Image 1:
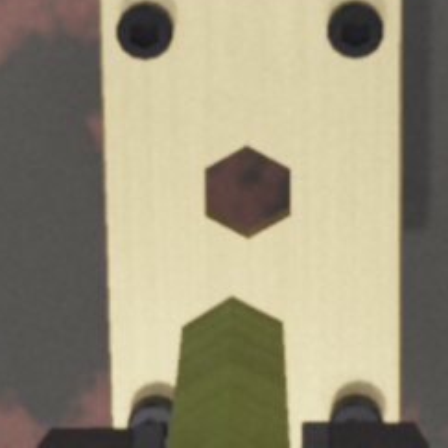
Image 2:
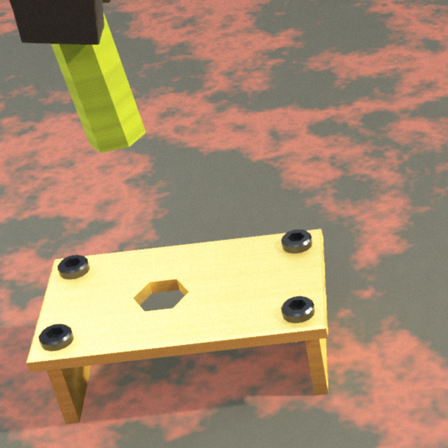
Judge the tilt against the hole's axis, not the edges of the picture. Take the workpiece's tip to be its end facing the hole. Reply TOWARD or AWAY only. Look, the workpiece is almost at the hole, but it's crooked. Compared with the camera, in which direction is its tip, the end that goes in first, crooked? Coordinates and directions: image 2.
TOWARD

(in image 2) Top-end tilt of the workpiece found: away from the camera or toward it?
The top end is tilted 4° away from the camera.

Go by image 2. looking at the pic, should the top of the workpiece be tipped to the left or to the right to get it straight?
right

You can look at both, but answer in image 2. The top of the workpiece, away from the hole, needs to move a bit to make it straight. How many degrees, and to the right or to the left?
5° to the right

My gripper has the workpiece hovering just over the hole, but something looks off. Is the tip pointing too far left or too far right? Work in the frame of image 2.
Too far right.

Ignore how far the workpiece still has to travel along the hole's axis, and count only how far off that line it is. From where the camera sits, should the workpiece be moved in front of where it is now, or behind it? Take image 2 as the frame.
in front
